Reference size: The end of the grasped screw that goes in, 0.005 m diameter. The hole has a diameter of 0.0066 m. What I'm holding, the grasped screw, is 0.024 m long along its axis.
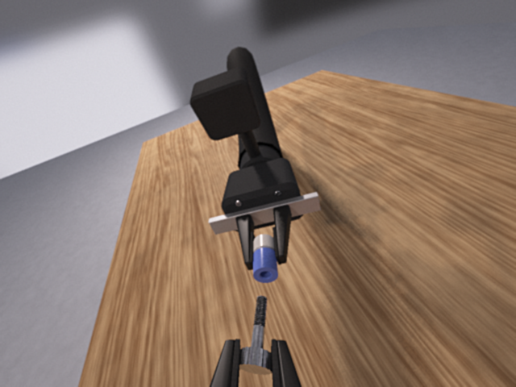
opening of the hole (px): (265, 275)
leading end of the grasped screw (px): (262, 298)
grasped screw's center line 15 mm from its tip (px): (258, 337)
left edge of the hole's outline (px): (260, 275)
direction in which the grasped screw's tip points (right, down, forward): [0.14, -0.58, 0.80]
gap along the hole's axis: 23.9 mm
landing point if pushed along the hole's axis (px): (261, 255)
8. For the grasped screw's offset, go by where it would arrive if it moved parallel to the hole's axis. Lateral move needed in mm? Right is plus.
2.2 mm
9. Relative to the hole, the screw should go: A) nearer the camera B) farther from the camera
B
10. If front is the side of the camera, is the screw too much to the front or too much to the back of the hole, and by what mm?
Too much to the front, 18.2 mm.
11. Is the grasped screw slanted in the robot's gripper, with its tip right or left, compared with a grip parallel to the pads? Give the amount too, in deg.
7.4 deg right
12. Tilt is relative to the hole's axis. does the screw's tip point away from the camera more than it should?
no
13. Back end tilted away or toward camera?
away
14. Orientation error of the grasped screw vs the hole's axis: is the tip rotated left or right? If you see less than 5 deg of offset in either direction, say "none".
right
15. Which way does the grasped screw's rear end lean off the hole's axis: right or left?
left
